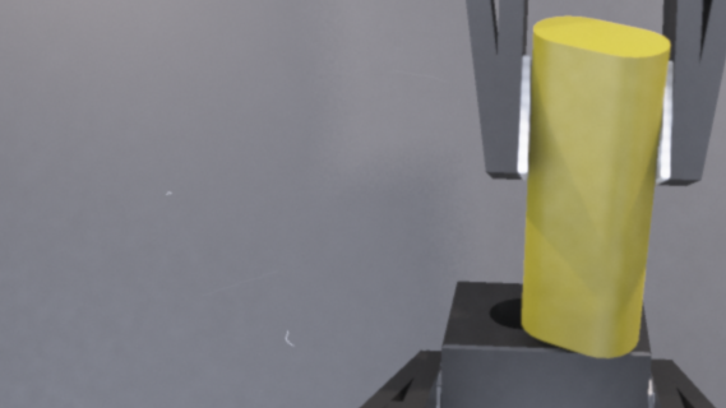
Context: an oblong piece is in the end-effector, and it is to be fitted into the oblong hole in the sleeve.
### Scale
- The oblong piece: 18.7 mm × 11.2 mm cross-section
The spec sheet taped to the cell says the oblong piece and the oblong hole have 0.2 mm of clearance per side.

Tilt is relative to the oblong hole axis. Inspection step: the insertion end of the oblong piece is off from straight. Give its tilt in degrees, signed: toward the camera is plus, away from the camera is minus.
-9°
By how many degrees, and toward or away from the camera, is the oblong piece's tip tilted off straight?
9 degrees, away from the camera.
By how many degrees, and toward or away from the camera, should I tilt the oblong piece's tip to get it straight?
9 degrees, toward the camera.
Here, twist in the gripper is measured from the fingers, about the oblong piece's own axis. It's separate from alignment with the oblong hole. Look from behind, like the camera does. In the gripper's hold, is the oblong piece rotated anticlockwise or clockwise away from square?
It's rotated clockwise by 26 degrees.
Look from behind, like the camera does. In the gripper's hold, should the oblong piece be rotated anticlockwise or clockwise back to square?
It should be rotated anticlockwise by 26 degrees.
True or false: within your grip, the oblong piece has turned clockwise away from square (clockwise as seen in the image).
True
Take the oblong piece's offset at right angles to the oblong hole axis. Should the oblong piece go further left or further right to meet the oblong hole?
left
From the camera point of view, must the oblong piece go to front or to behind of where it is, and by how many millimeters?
To behind, 8.4 mm
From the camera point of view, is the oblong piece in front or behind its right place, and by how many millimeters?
In front, 8.4 mm
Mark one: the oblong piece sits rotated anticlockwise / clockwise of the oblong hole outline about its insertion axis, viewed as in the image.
clockwise
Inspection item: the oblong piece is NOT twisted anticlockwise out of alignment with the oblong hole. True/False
True
